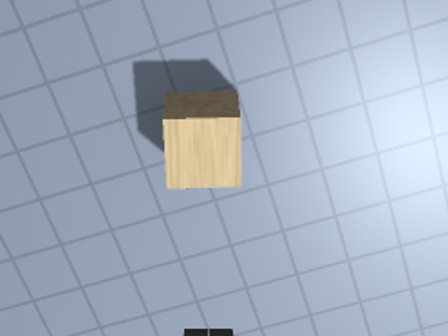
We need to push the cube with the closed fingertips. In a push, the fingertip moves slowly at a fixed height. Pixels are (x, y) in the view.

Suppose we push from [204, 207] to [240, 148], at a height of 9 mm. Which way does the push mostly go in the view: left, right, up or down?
up

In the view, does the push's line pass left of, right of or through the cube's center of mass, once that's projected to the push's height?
Right of it

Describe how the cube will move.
It slides, and turns counterclockwise by about 35° (seen from above).
